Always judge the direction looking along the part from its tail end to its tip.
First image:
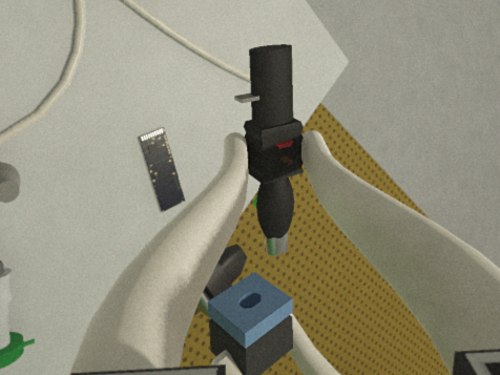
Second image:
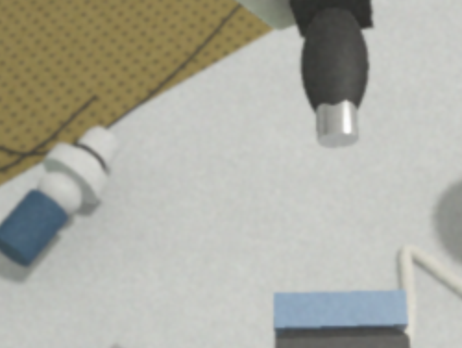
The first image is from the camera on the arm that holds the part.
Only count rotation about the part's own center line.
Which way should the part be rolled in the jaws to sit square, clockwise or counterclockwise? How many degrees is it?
26.9 degrees clockwise

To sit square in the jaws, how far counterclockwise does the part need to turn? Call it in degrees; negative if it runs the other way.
-26.9
